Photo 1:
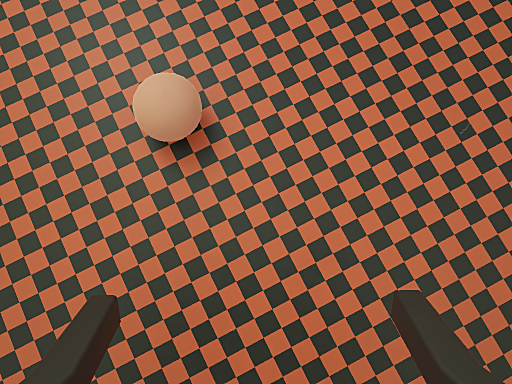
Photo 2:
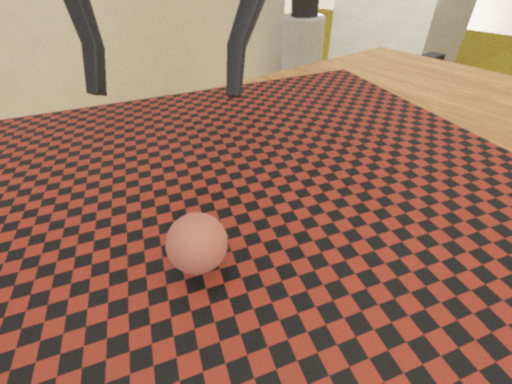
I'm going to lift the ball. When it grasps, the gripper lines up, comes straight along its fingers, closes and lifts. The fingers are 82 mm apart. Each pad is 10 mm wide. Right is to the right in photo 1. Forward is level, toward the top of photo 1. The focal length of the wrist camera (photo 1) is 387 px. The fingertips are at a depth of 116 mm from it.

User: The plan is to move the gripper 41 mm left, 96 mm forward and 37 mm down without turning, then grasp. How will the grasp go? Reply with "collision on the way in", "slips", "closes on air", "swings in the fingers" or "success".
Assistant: slips

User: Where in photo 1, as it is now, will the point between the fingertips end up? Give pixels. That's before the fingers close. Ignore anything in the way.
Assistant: (163, 70)

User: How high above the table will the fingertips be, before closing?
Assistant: 21 mm
